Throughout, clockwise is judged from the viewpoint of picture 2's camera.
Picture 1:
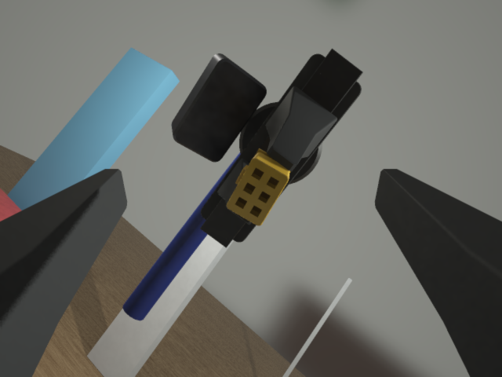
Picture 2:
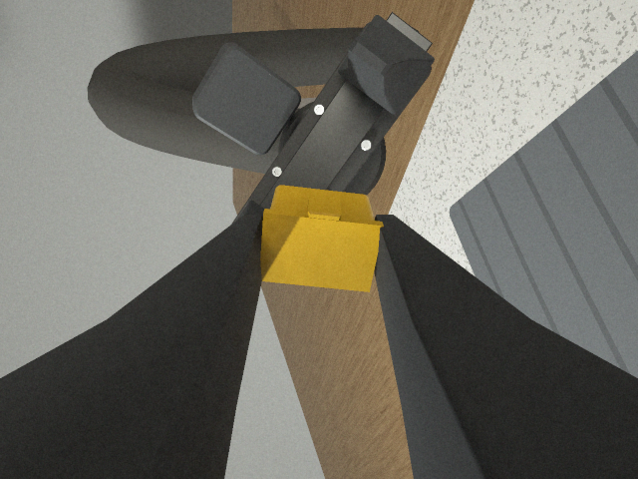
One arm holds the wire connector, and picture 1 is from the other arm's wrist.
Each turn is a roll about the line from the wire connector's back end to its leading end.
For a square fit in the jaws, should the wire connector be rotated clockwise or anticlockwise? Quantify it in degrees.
anticlockwise, 6.9 deg
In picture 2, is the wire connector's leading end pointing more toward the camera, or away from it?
away
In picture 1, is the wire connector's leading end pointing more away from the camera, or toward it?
toward
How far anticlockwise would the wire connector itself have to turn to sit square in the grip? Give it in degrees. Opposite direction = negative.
6.9
